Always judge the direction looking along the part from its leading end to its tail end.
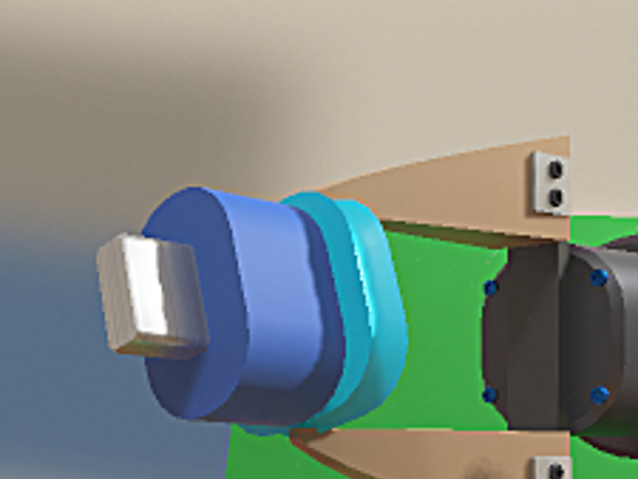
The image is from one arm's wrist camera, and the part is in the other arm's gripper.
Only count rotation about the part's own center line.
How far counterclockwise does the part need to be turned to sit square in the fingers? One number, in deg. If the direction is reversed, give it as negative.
-18.2
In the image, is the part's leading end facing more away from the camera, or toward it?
Toward
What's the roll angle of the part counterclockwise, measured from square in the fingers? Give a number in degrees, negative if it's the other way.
18.2
